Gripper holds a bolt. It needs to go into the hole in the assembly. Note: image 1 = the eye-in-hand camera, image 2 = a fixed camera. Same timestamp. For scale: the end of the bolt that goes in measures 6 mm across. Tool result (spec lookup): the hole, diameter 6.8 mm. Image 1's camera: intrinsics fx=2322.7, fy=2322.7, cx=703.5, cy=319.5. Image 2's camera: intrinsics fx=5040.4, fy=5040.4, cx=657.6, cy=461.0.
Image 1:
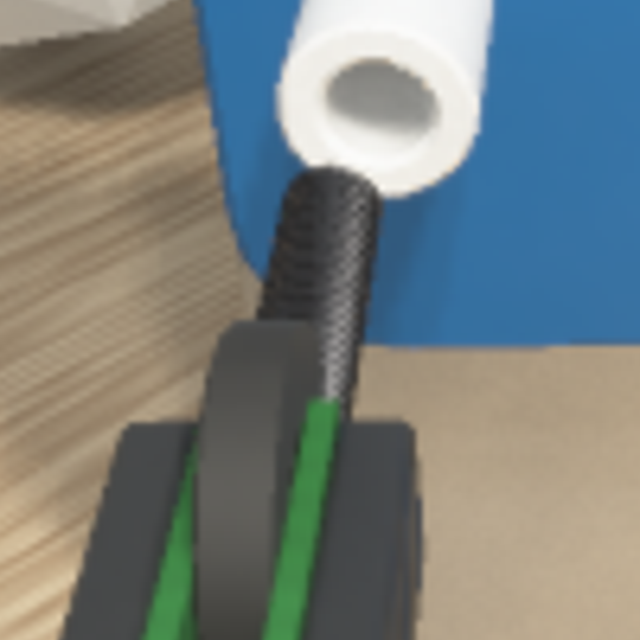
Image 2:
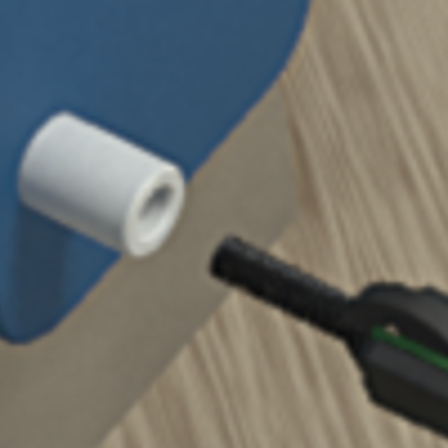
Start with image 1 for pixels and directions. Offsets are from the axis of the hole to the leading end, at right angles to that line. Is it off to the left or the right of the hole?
left
